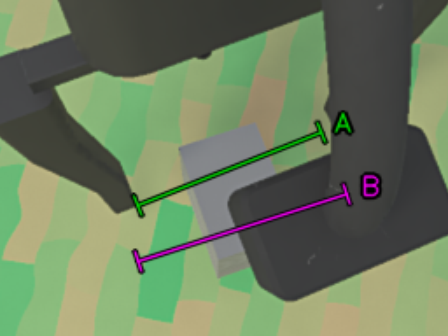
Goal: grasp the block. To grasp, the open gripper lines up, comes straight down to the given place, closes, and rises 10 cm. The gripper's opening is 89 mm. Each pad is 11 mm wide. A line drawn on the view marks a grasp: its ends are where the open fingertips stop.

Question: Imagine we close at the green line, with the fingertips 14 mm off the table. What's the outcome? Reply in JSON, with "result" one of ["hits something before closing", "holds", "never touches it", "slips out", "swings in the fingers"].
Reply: {"result": "holds"}
